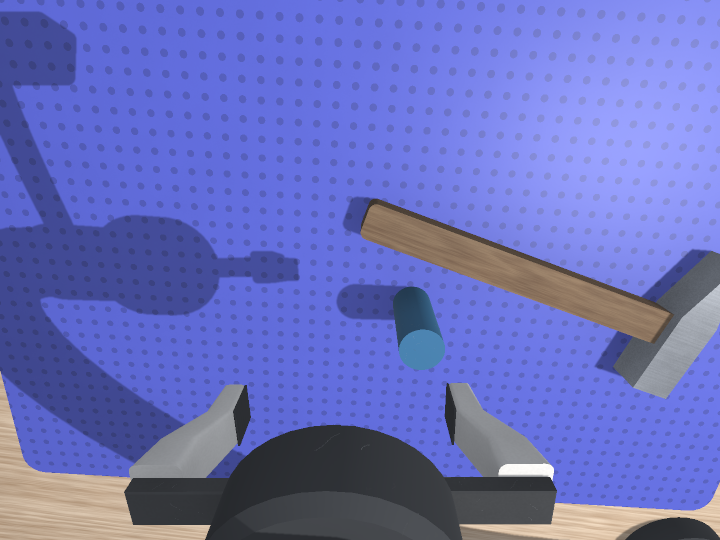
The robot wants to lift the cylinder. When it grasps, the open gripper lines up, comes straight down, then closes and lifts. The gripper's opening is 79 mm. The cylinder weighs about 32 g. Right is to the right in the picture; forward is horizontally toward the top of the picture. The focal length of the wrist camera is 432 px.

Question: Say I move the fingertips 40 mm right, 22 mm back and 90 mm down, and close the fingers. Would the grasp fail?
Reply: No.

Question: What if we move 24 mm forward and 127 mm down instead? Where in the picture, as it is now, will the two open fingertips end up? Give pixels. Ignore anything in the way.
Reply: [295, 249] and [415, 247]

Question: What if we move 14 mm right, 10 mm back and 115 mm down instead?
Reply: [316, 304] and [436, 303]
